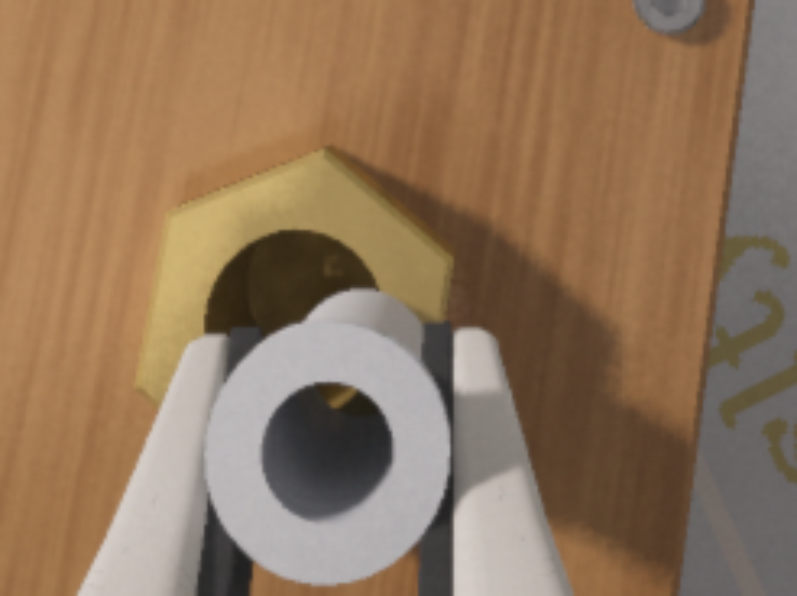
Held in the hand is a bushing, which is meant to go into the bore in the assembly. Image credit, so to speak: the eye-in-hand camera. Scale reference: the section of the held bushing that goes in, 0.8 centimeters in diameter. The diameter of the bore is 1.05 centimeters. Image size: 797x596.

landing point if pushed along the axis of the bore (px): (361, 361)
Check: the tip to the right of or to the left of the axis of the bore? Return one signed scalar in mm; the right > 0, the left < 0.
+3.9
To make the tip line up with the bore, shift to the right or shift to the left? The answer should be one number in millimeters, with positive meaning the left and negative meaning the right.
+3.9
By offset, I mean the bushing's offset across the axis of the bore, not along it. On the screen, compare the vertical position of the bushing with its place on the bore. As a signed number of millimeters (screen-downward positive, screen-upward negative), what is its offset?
+2.1 mm
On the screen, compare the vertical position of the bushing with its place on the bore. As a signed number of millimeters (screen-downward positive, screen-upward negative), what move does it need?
-2.1 mm
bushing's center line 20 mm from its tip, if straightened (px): (343, 409)
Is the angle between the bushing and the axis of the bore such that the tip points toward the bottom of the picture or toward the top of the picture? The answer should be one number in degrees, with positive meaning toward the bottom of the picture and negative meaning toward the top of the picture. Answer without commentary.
0.0
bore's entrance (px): (294, 323)
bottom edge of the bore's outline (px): (292, 420)
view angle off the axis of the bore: 6.8 degrees
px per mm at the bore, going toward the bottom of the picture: 18.3
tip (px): (361, 362)
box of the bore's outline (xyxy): [204, 229, 385, 420]
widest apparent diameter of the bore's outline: 192 px
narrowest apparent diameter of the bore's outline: 179 px
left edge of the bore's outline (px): (204, 324)
